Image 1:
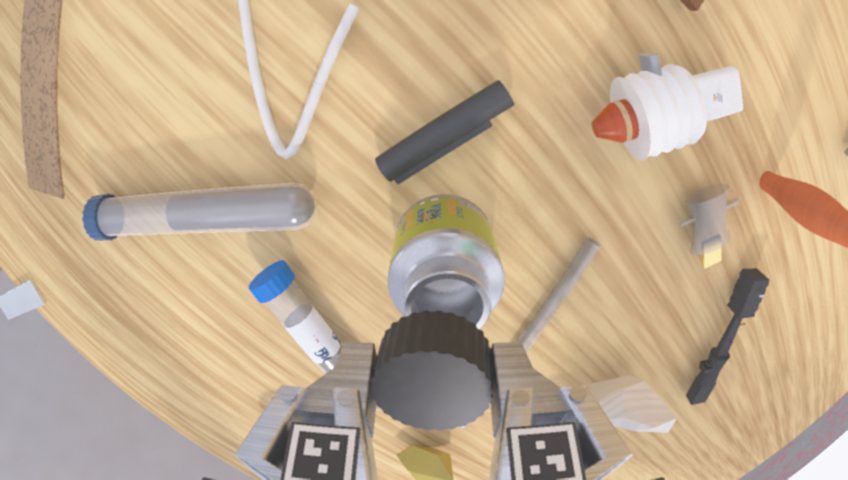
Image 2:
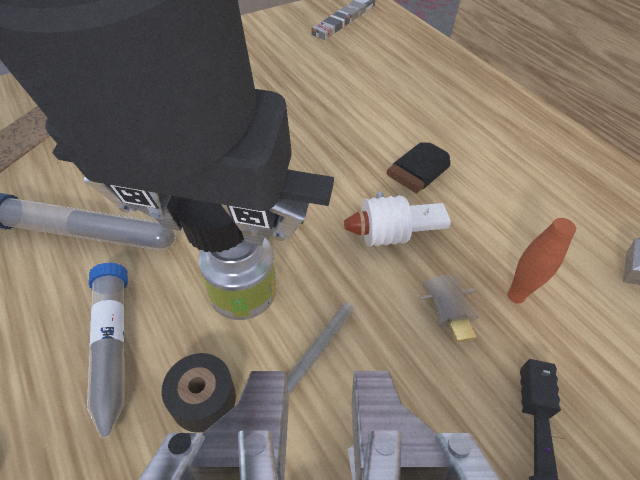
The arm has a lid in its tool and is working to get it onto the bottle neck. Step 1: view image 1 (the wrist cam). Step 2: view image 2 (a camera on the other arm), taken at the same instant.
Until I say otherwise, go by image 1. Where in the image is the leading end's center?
x=435, y=353
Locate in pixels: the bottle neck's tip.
x=447, y=309
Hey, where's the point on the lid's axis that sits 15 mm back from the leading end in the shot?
x=431, y=391
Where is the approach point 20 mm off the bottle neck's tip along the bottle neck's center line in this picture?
x=449, y=351
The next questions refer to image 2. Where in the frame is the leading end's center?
x=218, y=226
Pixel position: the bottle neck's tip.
x=233, y=240
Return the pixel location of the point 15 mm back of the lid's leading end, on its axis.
x=212, y=205
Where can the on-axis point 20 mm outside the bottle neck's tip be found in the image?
x=228, y=215
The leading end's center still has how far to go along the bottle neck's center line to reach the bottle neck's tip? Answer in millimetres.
16 mm
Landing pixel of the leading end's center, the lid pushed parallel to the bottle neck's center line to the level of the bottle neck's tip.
x=223, y=245
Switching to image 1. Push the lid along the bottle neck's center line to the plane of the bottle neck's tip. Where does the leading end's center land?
x=435, y=320
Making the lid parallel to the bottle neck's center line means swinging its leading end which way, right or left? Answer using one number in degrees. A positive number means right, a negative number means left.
-4
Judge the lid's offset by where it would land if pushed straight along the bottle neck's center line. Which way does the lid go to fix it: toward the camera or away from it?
Toward the camera, 4 mm.
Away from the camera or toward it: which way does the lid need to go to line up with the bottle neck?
toward
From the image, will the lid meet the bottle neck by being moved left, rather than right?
No
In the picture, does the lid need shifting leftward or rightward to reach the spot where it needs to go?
It needs shifting rightward.
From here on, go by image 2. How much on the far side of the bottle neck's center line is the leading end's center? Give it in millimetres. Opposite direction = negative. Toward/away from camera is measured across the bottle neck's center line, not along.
-2
